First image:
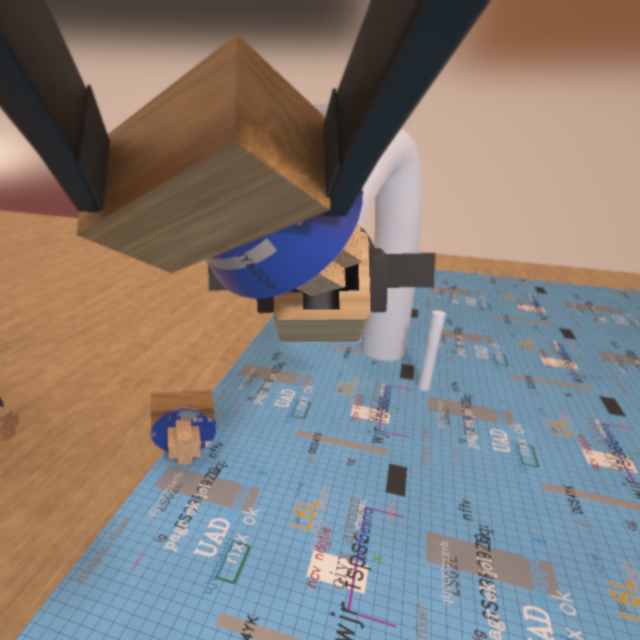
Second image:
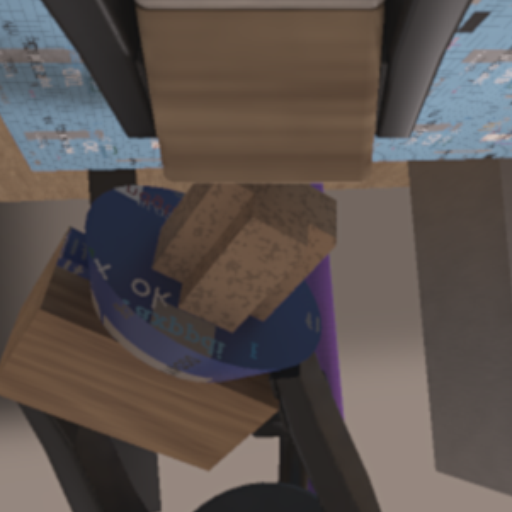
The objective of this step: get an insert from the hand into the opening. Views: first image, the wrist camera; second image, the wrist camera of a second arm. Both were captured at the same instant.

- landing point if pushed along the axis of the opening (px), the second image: (282, 129)

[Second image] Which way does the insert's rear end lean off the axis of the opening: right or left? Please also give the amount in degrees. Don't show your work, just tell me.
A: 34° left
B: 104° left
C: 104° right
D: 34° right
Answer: A
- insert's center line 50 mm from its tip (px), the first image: (229, 197)

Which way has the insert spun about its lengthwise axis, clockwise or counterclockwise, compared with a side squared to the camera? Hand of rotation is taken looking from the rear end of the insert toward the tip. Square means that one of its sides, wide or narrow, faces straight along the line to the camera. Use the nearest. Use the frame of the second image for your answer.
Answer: clockwise
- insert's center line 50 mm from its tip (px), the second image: (166, 330)
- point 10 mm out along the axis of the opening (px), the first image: (321, 263)

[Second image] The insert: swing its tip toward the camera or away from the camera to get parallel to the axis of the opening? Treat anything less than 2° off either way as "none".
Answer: away

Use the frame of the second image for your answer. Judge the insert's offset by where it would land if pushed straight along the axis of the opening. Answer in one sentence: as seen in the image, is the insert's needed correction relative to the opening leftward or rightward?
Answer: Its needed correction is leftward.

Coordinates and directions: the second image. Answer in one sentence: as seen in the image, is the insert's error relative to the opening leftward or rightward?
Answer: Its error is rightward.
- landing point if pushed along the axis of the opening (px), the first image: (327, 272)
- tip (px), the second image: (283, 189)
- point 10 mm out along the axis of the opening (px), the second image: (272, 171)
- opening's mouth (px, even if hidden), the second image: (270, 126)
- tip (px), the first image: (328, 256)
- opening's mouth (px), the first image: (321, 274)
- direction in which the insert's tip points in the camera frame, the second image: [0.56, -0.55, -0.62]
